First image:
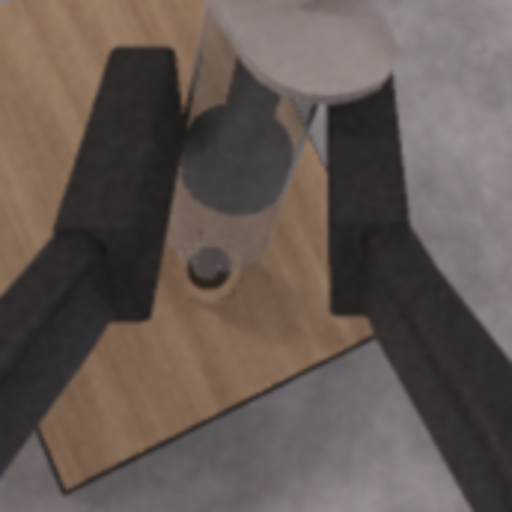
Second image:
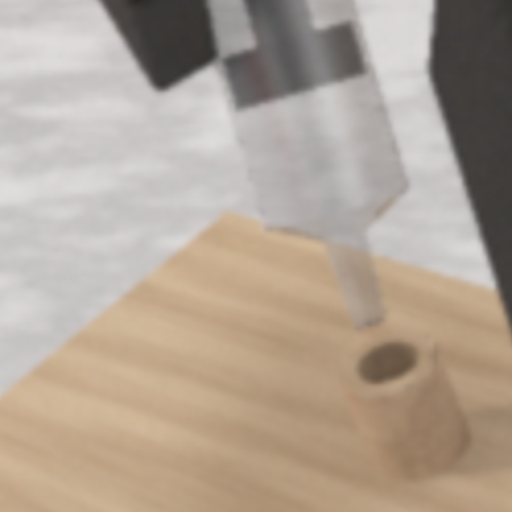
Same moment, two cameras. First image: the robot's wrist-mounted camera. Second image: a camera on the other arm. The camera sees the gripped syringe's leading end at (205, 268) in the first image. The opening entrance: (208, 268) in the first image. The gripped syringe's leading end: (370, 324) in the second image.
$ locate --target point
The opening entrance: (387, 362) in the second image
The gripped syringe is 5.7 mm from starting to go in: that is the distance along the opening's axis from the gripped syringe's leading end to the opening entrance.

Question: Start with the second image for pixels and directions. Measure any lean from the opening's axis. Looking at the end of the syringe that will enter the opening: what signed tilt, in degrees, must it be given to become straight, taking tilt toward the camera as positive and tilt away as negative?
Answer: -27.7°

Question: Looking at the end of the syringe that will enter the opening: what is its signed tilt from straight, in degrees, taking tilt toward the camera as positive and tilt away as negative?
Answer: 27.7°
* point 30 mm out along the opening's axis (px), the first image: (202, 250)
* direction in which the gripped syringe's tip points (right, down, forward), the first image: [-0.27, 0.63, 0.73]
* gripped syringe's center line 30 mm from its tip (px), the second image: (291, 58)
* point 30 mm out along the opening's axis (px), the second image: (298, 137)
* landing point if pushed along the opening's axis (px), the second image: (386, 365)
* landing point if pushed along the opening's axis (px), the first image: (207, 271)

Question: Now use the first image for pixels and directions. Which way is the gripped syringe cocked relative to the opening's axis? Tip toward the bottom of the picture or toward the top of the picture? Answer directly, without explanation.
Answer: down

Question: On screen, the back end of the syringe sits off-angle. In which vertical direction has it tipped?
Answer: Up
